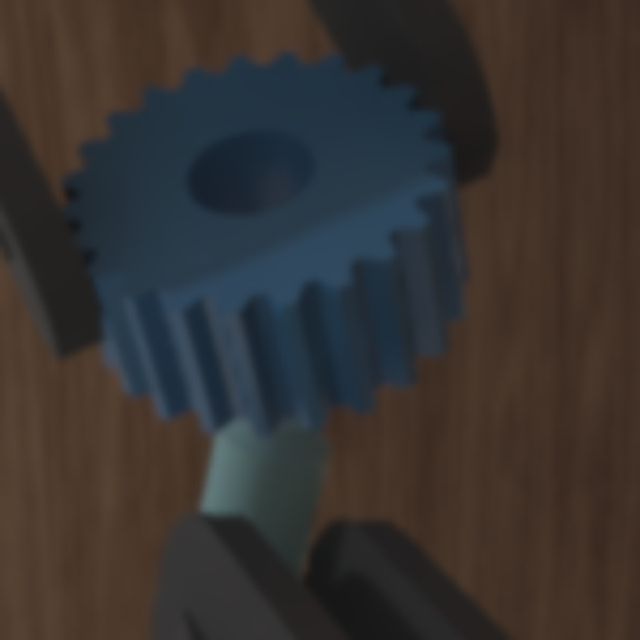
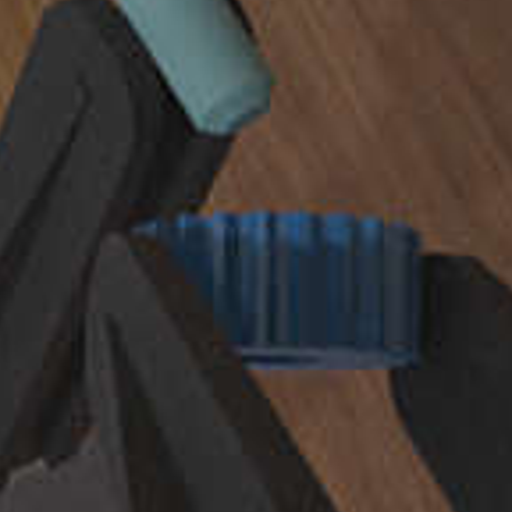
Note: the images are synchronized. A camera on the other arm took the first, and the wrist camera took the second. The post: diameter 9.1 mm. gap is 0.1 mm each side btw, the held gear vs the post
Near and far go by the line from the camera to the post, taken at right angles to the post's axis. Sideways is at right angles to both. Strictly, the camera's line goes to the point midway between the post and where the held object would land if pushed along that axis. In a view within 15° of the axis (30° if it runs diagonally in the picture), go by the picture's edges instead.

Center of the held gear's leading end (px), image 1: (281, 294)
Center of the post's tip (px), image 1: (278, 416)
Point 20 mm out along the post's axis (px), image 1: (325, 167)
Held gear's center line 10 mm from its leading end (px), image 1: (254, 188)
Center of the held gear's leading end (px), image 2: (273, 236)
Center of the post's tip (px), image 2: (246, 119)
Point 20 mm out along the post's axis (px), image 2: (355, 300)
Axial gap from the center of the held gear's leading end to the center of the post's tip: 10.8 mm
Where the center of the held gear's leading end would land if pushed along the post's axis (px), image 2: (216, 140)
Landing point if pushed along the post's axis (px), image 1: (255, 428)
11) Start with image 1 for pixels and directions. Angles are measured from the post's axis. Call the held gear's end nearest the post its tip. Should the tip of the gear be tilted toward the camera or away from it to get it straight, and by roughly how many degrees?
Toward the camera, 25°
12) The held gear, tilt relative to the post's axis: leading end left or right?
Right
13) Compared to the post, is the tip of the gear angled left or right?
Right.
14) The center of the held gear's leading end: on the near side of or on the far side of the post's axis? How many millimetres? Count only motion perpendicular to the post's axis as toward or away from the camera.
3.4 mm to the near side
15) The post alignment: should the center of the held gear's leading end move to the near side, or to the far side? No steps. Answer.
Far side
